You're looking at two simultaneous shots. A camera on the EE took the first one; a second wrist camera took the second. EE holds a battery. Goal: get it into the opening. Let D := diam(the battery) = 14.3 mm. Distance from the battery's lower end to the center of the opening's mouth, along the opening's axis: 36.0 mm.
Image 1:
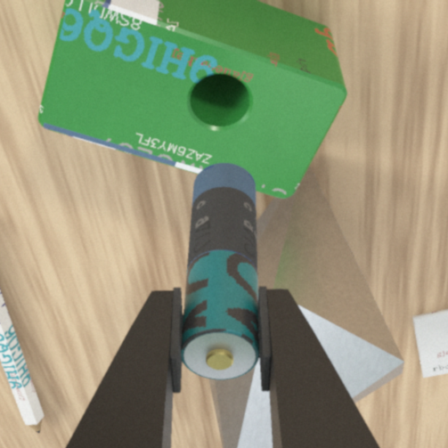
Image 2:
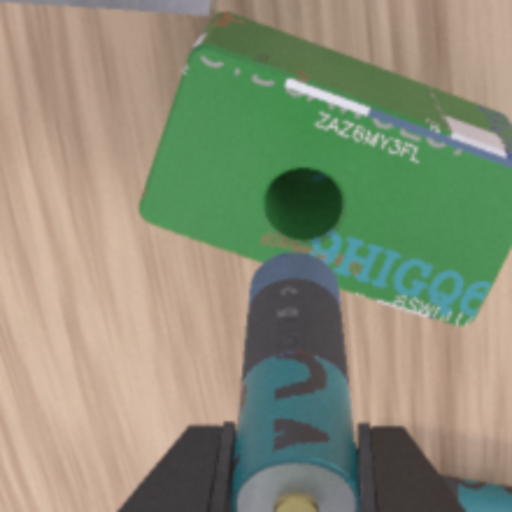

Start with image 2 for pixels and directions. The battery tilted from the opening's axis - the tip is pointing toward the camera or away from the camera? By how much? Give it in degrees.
0°

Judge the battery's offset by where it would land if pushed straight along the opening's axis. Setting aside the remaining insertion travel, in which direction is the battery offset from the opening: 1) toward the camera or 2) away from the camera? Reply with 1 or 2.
1

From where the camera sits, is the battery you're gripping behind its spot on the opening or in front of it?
In front
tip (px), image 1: (224, 187)
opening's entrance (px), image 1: (220, 102)
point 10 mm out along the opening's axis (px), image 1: (220, 122)
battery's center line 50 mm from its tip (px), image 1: (219, 356)
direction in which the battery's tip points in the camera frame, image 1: [0.01, -0.68, 0.73]
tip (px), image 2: (294, 290)
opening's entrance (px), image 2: (303, 206)
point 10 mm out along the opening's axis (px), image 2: (302, 227)
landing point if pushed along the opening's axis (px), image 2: (299, 202)
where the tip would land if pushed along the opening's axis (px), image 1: (222, 105)
